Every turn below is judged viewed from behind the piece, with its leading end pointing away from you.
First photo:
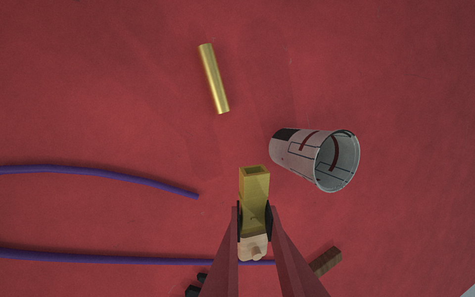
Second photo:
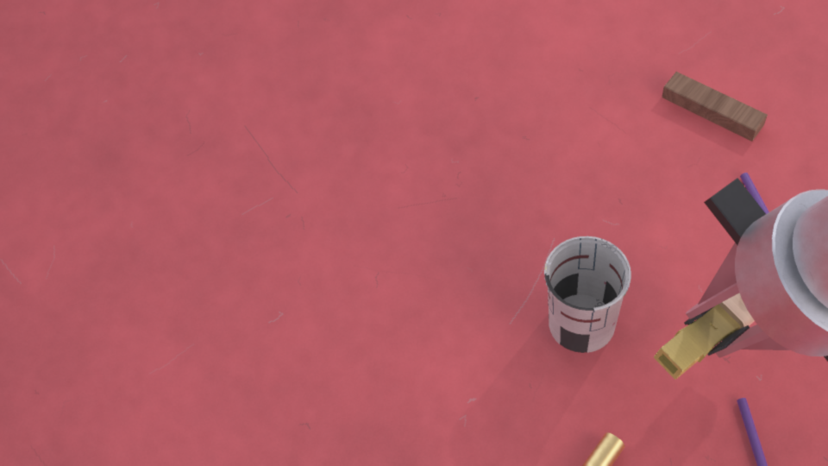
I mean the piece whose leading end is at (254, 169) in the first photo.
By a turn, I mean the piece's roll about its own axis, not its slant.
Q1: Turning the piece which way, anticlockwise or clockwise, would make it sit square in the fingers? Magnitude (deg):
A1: Anticlockwise, 13°
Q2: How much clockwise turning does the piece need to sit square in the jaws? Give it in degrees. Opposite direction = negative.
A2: -13
